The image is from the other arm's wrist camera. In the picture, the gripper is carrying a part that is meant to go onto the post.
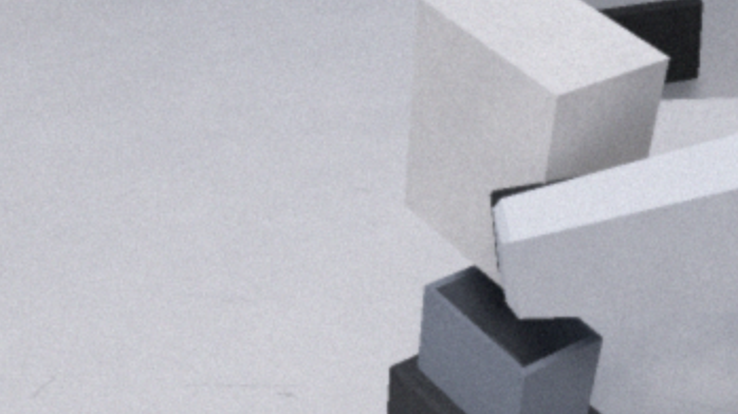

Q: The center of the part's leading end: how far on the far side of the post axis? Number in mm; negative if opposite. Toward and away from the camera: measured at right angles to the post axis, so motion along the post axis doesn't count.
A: 6

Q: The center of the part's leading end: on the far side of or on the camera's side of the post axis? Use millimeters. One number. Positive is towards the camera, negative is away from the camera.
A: -6

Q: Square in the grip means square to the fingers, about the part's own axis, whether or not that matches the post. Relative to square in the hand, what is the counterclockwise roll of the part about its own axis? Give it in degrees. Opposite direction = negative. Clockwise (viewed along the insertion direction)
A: 29
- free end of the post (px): (513, 311)
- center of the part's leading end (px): (514, 234)
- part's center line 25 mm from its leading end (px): (538, 59)
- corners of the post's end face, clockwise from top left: (424, 285), (502, 253), (603, 337), (525, 376)
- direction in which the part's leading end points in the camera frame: [-0.15, 0.74, 0.66]
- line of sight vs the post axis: 50 degrees
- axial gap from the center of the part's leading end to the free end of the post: 8 mm
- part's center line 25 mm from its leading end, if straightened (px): (538, 59)
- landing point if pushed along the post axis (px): (507, 282)
